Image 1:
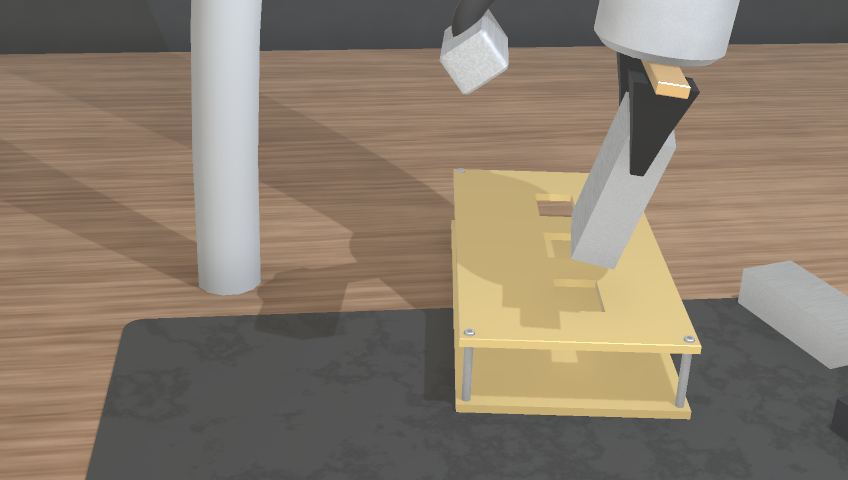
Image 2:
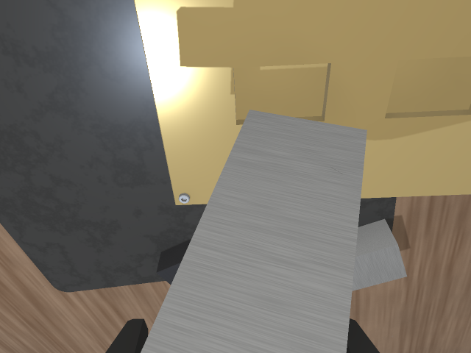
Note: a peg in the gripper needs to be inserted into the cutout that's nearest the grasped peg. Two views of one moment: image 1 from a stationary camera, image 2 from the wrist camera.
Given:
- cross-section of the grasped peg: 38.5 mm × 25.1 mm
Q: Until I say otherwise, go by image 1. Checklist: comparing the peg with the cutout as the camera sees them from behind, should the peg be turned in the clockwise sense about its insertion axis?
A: No
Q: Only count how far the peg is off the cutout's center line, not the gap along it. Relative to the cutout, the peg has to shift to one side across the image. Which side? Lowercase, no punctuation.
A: left
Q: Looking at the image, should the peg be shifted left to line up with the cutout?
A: Yes
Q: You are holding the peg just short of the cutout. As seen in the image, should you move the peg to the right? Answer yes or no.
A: No
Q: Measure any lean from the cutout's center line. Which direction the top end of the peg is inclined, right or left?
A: It is inclined to the right.
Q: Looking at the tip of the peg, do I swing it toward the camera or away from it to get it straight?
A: Toward
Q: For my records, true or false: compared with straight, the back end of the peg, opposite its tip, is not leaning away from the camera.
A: True
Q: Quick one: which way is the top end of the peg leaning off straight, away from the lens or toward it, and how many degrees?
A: Toward the lens, 16°
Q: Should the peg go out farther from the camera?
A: No
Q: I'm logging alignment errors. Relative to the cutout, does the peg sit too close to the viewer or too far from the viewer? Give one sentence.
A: It sits too far from the viewer.
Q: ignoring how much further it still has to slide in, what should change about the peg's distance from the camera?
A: make it closer
